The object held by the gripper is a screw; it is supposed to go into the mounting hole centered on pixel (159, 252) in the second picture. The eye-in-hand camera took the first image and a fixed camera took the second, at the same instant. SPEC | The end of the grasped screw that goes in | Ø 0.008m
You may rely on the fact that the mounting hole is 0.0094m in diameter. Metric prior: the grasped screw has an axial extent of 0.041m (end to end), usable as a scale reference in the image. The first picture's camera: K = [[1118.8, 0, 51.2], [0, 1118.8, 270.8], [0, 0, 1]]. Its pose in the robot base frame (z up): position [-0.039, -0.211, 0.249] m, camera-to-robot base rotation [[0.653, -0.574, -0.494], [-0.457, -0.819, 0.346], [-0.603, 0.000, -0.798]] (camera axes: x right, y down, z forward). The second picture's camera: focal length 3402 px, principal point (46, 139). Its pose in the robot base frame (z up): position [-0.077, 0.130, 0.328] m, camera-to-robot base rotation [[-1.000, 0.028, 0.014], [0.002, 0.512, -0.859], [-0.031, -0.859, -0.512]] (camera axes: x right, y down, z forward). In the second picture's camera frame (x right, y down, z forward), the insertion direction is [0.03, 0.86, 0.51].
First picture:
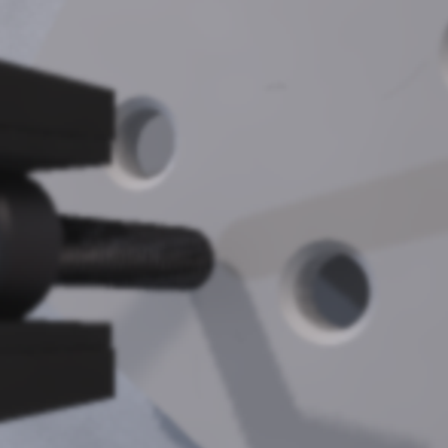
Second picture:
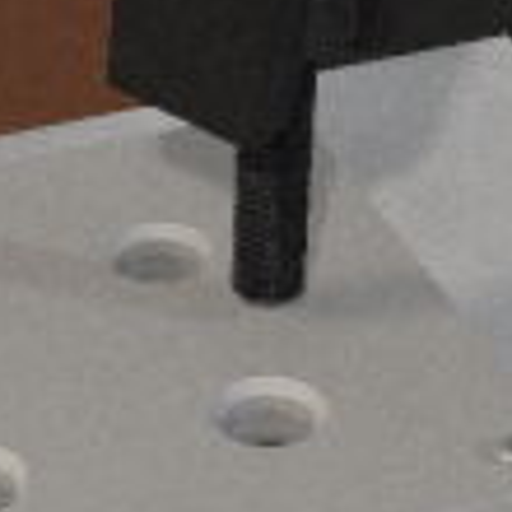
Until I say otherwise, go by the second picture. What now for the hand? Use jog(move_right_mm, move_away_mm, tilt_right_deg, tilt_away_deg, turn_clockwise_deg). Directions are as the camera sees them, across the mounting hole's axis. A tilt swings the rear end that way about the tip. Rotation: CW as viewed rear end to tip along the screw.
jog(-11.6, 12.0, -2, 4, 0)
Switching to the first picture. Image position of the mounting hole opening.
(326, 292)
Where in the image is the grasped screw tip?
(189, 259)
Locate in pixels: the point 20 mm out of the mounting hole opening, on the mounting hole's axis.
(246, 294)
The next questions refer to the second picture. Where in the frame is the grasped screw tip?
(267, 285)
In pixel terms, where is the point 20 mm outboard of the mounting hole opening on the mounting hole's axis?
(156, 93)
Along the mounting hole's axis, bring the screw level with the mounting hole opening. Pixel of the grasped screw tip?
(267, 312)
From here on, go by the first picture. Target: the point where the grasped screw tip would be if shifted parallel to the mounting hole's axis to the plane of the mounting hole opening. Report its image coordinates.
(203, 259)
